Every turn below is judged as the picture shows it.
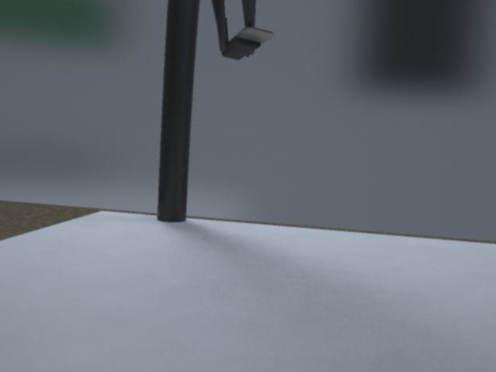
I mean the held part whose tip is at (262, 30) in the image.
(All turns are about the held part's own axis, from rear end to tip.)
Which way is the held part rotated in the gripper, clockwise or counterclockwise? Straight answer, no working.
Clockwise
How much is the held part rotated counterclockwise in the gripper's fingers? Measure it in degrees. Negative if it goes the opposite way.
-7
